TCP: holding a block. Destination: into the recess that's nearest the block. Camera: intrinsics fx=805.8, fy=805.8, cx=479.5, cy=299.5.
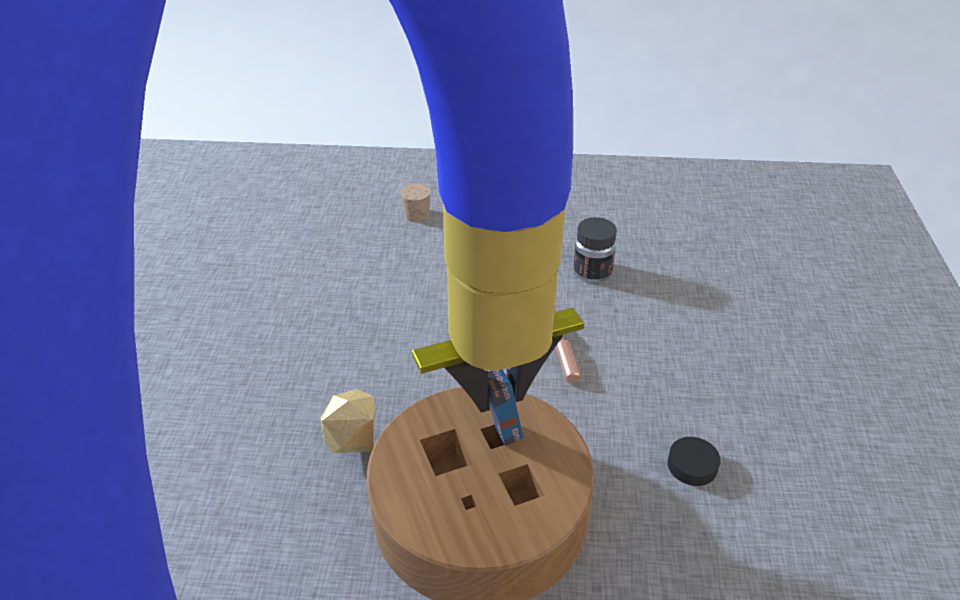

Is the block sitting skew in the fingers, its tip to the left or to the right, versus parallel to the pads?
Right
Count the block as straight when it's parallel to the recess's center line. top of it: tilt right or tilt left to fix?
right
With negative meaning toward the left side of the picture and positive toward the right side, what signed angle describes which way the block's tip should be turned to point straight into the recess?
-9°
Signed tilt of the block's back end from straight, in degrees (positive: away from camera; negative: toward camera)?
-6°
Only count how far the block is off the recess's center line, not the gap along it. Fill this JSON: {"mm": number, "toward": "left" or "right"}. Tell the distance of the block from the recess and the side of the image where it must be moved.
{"mm": 9.6, "toward": "left"}
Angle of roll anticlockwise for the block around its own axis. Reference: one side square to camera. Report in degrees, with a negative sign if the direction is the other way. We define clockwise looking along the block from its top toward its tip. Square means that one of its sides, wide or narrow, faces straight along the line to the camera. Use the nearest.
12
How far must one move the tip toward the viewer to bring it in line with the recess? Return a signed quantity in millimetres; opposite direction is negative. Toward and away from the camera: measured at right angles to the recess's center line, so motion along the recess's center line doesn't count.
1.4
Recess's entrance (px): (495, 435)
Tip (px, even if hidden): (509, 433)
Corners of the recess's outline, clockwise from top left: (479, 429), (500, 422), (511, 442), (490, 449)
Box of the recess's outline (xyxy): [479, 422, 511, 449]
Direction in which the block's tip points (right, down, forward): [0.17, 0.68, 0.71]
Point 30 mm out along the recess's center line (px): (495, 406)
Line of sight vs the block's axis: 35°
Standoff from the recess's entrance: 1.4 mm
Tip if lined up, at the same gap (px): (495, 434)
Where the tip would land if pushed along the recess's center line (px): (509, 434)
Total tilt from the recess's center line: 11°
